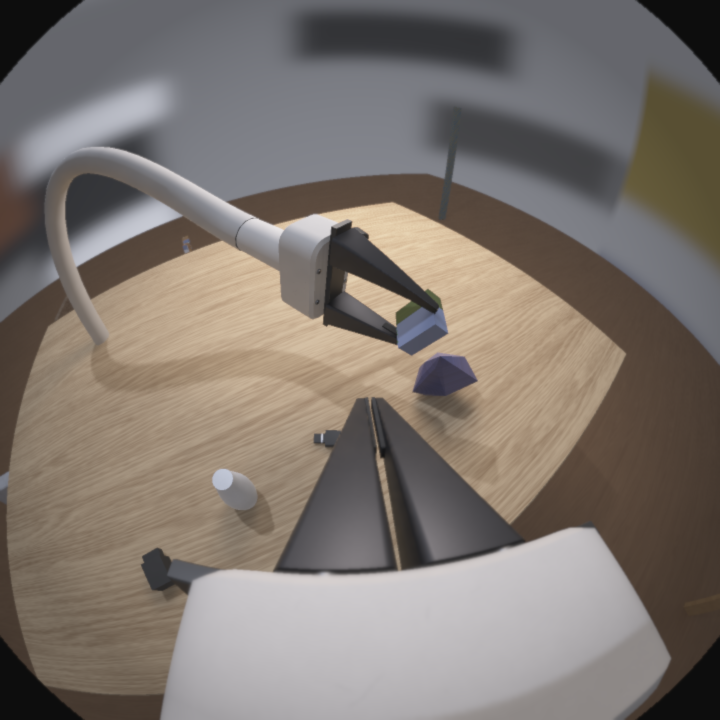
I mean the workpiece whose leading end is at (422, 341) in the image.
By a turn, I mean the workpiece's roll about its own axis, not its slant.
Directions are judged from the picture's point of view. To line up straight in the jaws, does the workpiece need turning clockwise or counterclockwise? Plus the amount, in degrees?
counterclockwise, 30.4°
